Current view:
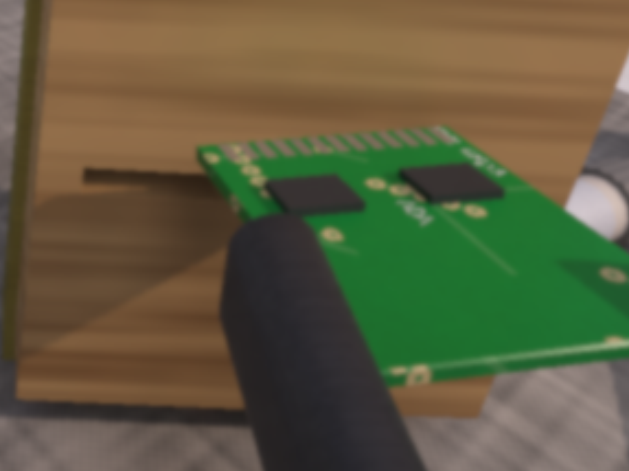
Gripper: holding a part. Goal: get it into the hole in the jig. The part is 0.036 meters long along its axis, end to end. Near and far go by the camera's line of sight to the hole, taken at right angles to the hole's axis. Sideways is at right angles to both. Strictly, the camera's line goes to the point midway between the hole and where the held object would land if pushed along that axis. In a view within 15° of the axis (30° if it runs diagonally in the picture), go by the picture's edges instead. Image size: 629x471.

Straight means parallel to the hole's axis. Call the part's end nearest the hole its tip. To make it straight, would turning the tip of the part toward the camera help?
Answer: Yes
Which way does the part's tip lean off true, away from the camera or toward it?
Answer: Away
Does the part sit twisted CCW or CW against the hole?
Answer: It sits twisted 4° CCW.
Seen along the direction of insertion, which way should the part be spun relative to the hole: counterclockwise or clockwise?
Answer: It should be spun clockwise.
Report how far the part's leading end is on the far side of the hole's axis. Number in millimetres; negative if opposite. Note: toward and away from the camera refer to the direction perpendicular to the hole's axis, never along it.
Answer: -3.2
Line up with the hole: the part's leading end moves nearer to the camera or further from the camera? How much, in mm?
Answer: Further, 3.2 mm
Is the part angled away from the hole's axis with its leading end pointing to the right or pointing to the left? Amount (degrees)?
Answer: Left, 11°
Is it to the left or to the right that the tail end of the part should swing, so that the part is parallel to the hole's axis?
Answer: Left
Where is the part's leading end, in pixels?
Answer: (322, 141)
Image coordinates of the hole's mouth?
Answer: (213, 187)
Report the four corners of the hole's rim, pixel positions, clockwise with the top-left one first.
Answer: (83, 167), (347, 180), (340, 206), (80, 193)
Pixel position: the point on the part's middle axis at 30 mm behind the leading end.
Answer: (507, 312)
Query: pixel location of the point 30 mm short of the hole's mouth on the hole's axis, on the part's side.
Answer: (284, 394)
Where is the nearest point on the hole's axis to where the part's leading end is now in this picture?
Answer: (220, 206)
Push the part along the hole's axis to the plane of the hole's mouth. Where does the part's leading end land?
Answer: (312, 123)
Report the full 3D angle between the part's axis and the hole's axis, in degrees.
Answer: 11°
